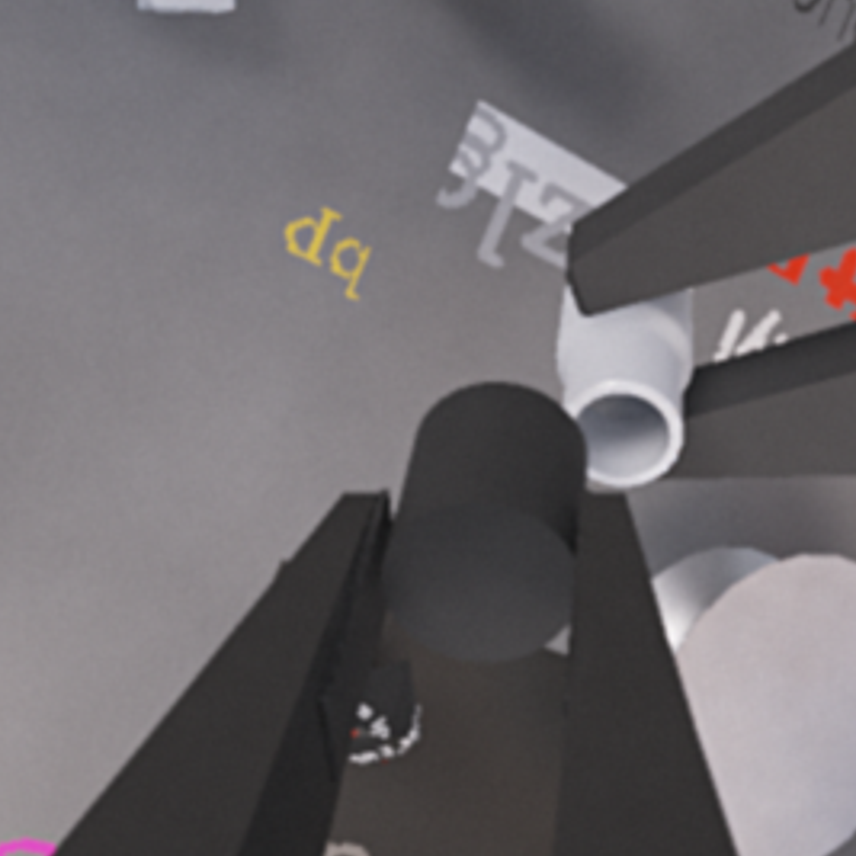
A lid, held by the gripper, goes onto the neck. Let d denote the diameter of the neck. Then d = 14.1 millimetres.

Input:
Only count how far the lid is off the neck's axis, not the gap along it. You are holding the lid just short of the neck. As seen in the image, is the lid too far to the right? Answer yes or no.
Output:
No

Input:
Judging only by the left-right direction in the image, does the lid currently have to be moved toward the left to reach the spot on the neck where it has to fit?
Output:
No

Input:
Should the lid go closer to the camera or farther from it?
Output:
Farther

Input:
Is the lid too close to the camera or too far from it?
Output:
Too close

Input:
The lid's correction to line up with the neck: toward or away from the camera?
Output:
Away
